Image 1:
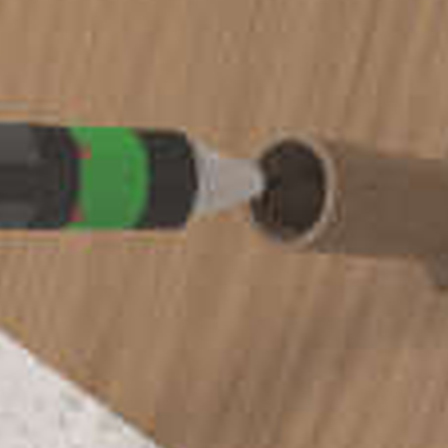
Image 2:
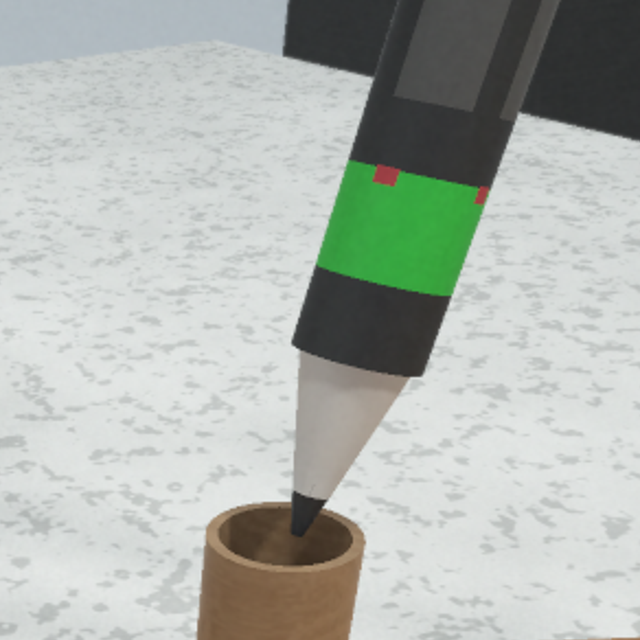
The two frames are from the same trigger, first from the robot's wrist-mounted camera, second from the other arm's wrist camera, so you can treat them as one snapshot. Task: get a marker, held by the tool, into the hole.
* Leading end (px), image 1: (282, 183)
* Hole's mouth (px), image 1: (287, 190)
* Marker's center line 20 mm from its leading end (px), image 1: (158, 179)
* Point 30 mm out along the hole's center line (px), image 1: (135, 168)
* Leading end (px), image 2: (296, 534)
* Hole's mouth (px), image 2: (284, 535)
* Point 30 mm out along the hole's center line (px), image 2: (323, 233)
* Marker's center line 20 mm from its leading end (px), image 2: (363, 337)
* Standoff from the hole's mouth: 0.3 mm
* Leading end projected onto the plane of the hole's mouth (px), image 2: (296, 537)
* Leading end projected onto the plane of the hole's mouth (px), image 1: (283, 183)
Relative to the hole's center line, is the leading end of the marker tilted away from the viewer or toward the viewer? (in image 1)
Toward
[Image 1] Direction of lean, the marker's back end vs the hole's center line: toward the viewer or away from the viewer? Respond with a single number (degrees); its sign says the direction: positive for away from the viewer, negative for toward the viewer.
+14.9
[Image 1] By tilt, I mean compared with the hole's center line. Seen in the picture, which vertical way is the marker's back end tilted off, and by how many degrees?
Down, 5.3°
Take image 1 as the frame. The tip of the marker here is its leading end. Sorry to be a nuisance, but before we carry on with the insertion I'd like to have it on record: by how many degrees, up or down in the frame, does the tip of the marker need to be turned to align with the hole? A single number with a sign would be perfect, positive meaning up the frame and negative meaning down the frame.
-5.3°
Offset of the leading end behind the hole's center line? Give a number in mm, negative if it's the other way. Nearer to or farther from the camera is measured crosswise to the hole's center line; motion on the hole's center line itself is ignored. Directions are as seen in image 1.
+0.9
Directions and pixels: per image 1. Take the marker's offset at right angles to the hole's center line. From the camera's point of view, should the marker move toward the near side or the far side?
Toward the near side.
